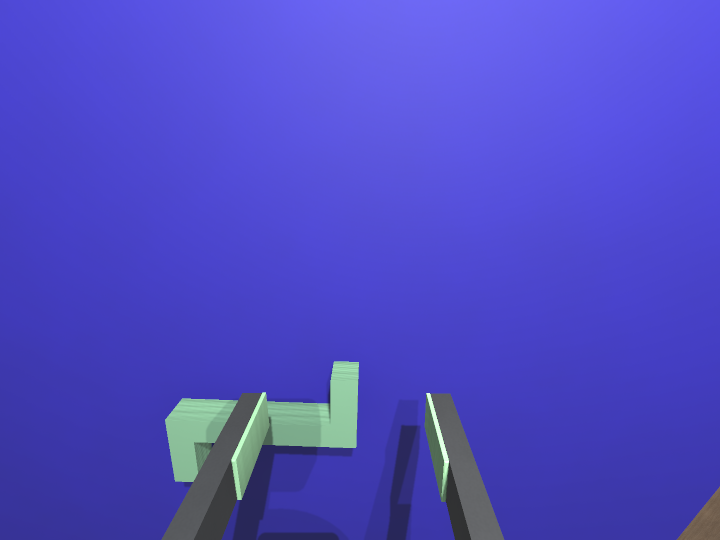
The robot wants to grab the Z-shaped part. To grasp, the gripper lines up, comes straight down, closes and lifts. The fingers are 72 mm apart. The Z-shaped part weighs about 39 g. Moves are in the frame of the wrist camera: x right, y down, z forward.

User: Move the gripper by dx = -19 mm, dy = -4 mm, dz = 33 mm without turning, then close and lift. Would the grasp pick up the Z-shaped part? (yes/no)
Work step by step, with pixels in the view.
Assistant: Open fingertips: [249, 377] and [379, 377]
Their height above the table: 10 mm
Way in: clear.
The fingers overlap it by 9 mm from their tips.
Width at the pads: 14 mm
Once gripped, the pads press on it head-on.
Weight: about 39 g
Center of mass: [266, 422], 55 mm horizontally from the middle of where it's gripped
The pads can hold that.
Answer: yes
